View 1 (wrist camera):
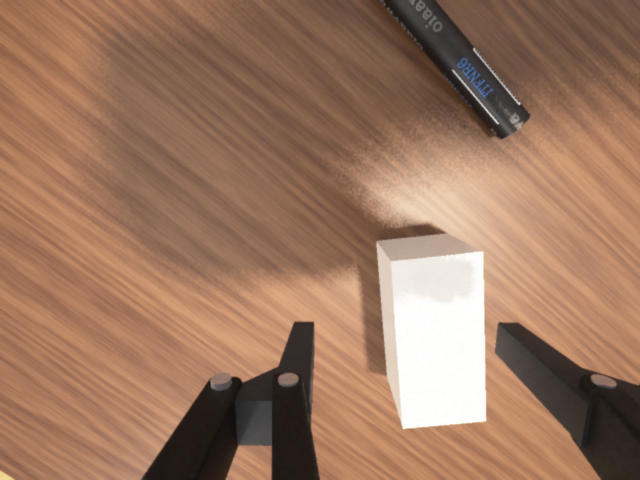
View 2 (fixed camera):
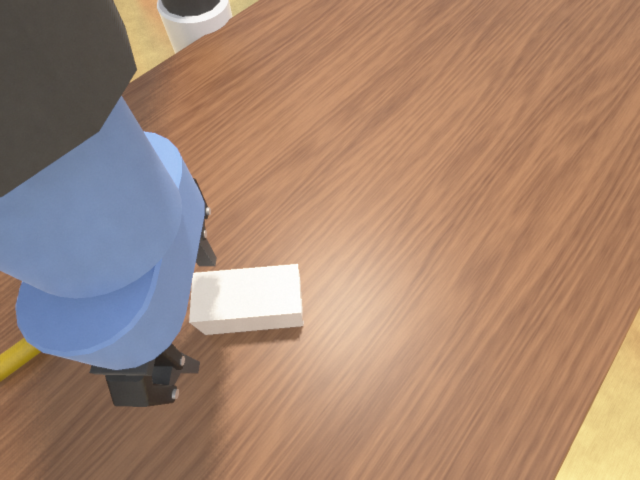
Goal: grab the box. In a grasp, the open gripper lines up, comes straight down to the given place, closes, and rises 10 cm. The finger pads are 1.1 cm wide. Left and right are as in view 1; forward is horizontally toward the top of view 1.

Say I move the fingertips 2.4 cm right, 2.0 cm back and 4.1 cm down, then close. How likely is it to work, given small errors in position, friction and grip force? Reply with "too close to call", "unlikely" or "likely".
likely

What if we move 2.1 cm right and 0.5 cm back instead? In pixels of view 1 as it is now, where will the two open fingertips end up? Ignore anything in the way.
[378, 351] and [559, 351]

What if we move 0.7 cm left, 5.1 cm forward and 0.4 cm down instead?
[291, 181] and [482, 181]

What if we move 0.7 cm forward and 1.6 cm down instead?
[315, 299] and [477, 300]

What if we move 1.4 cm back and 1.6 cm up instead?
[313, 408] and [517, 409]

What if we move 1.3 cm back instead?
[314, 372] and [492, 373]

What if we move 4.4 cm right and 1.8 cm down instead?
[430, 315] and [589, 316]

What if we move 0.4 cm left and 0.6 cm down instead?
[302, 329] and [475, 329]

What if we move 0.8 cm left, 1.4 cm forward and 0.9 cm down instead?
[291, 287] and [464, 287]
